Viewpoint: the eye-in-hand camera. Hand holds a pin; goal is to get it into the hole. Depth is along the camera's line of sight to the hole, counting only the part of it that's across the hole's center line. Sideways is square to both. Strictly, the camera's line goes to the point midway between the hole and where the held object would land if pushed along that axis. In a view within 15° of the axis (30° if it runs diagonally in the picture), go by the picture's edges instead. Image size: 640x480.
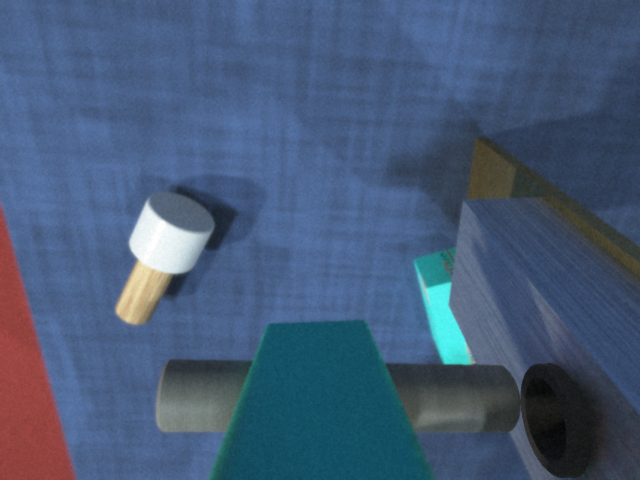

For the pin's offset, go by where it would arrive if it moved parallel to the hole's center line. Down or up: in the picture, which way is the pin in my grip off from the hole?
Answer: up
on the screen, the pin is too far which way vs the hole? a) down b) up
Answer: b
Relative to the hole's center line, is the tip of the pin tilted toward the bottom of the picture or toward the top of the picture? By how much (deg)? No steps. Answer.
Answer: down, 2.2°
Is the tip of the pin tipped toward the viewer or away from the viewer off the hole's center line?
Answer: away
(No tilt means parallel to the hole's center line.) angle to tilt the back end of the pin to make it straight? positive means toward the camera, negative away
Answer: -6.0°
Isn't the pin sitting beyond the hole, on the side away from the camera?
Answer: No
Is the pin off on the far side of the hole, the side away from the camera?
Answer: No
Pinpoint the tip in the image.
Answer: [505, 397]
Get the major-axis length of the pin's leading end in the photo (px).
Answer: 60 px
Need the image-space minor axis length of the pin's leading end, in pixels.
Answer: 28 px
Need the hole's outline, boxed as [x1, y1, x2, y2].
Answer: [525, 377, 566, 462]
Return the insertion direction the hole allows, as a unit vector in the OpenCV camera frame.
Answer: [1.00, -0.03, 0.02]
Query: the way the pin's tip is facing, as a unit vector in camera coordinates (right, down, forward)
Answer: [0.99, 0.05, 0.11]
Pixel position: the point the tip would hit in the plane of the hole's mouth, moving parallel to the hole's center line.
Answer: [544, 396]
